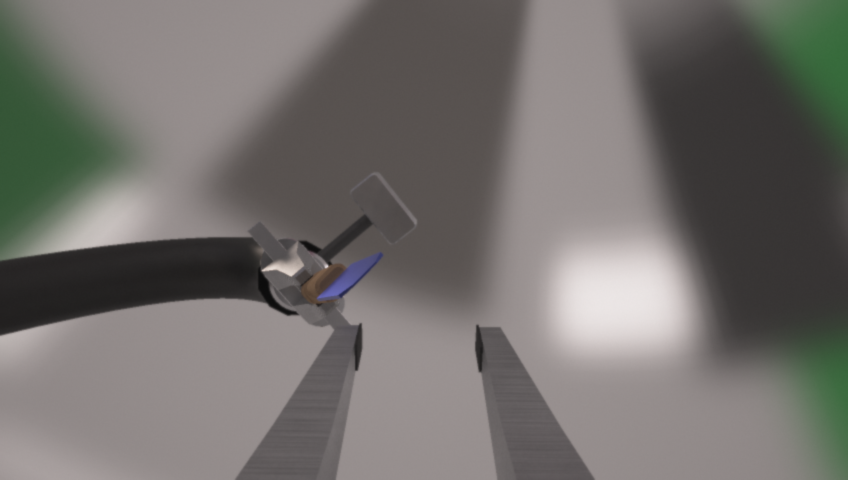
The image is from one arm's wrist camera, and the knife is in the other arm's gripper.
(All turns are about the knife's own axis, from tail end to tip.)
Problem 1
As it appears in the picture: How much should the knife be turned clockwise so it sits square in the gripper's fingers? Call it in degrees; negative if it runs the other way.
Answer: 4
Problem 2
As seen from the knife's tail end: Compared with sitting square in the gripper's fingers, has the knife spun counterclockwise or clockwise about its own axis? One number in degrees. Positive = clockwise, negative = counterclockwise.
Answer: 4
